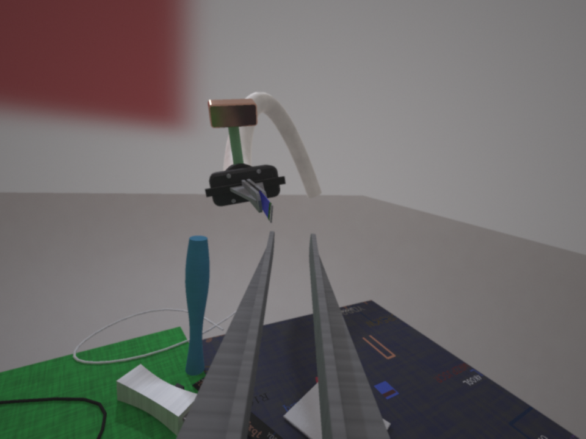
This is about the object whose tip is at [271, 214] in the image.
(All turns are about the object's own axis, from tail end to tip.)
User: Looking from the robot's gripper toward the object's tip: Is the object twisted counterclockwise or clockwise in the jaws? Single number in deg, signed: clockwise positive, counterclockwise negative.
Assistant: -13
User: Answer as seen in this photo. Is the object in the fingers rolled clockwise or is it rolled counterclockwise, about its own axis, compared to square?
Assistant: clockwise
